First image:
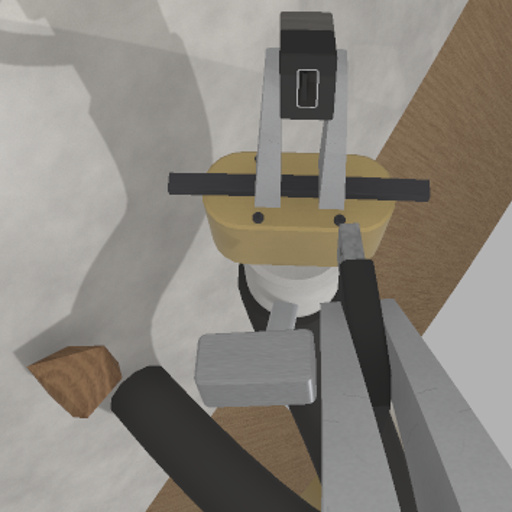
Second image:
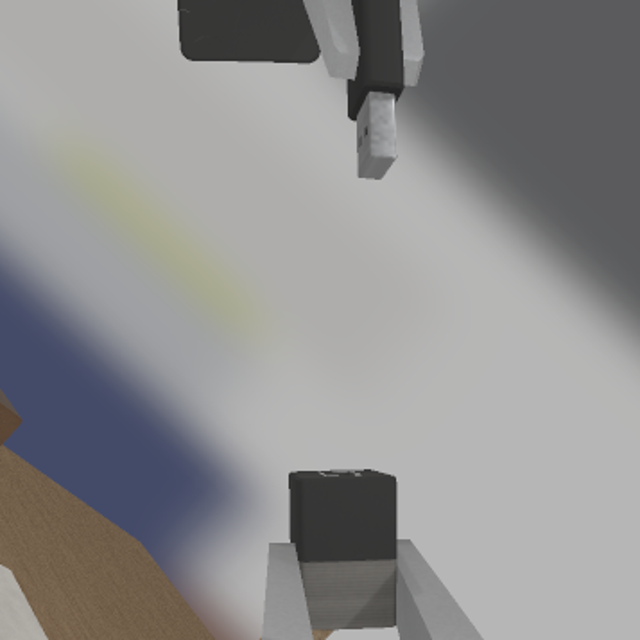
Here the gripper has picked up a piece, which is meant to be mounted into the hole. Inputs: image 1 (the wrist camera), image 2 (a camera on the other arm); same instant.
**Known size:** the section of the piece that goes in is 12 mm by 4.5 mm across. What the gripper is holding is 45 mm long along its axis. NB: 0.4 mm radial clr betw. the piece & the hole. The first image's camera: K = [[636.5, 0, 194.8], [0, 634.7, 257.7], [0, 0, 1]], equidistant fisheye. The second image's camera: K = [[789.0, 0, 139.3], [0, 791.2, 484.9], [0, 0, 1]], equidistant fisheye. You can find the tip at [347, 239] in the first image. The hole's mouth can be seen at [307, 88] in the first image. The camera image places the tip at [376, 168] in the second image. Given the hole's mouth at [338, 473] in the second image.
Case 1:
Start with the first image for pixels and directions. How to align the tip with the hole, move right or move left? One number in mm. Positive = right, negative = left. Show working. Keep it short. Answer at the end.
Tip at [347, 239], hole at [307, 88]
Gap along the axis ≈ 51.6 mm
Pushed straight in, it lands at [337, 101]
Its miss has a component of 29.4 px right
Scale that way ≈ 3.54 px/mm
Offset = 29.4 / 3.54 = 8.3 mm
Answer: -8.3
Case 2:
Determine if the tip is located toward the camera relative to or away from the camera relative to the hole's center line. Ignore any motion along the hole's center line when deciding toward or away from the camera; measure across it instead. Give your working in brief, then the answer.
The first image: tip at [347, 239], hole at [307, 88]
The second image: tip at [376, 168], hole at [338, 473]
Let g be the gap along the axis, d the offset away from the first image's camera, and s the offset to the right in the first image
s ≈ 8.3 mm
In the first image it looks 34.2 mm out along the axis: 0.59 g + 0.8 d - 0.03 s = 34.2
In the second image it looks 51.4 mm out along the axis: 1.0 g - 0.05 d + 0.01 s = 51.4
Solving: g = 51.6 mm, d = 5.0 mm
Answer: Away
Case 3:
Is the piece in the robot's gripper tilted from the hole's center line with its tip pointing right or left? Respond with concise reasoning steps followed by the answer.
Tip at [347, 239]
30 mm back along its center line: [363, 355]
If it were straight, that would be at [351, 354]
The difference has a component of 12.0 px right
At about 4.95 px/mm, that's 12.0 / 4.95 = 2.4 mm
Its rear end leans asin(2.4 / 30) = 5° that way, so its tip points left
Answer: Left
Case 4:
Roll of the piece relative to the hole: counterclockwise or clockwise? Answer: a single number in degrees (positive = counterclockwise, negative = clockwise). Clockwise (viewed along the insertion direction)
2
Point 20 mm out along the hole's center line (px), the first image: [308, 134]
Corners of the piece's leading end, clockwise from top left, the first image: [338, 223], [359, 222], [355, 255], [336, 256]
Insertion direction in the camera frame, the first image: [0.11, -0.78, 0.61]
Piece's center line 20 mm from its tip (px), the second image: [373, 65]
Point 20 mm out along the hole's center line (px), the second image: [334, 355]
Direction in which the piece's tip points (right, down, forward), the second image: [-0.05, 1.00, 0.08]
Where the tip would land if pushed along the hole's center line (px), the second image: [393, 473]
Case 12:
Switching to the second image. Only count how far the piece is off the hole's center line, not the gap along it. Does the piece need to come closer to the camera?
No.
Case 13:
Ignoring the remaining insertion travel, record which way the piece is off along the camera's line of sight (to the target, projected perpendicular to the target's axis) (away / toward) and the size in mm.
Toward, 2.5 mm
